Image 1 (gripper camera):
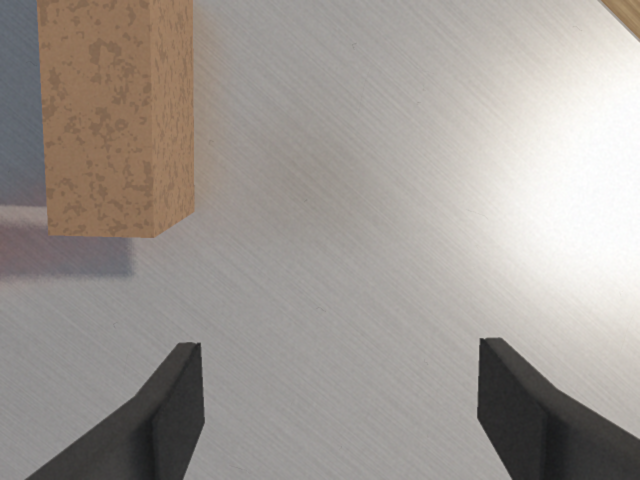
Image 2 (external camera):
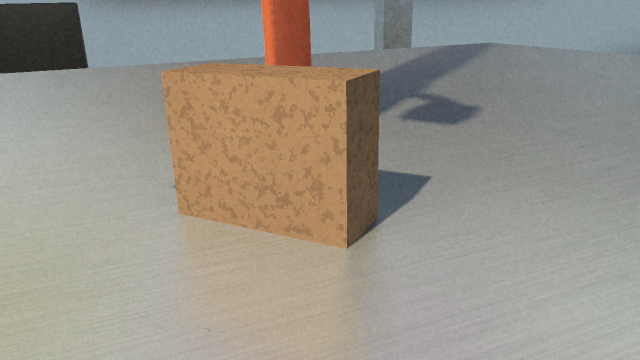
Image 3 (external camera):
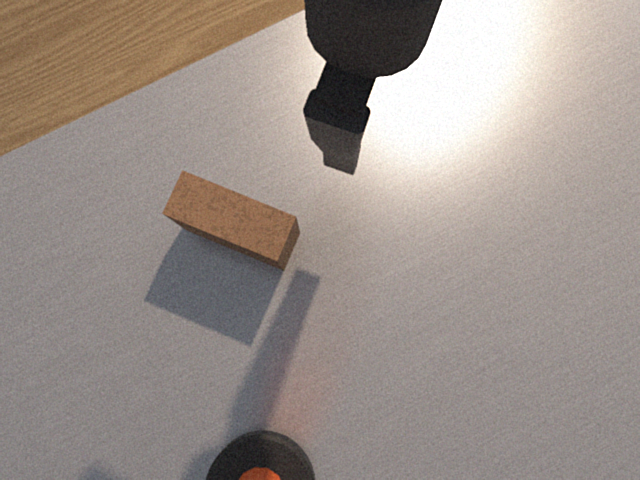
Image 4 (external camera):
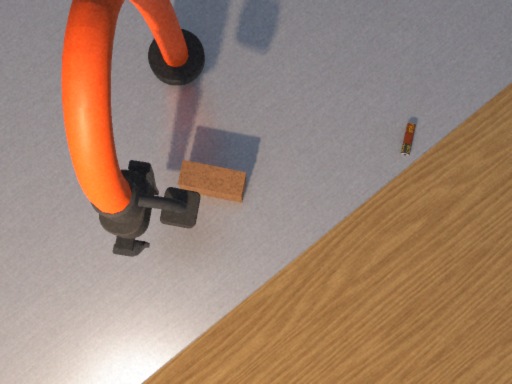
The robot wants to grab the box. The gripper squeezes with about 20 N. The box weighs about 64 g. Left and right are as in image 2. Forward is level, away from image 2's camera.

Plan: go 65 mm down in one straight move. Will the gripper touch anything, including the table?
No.
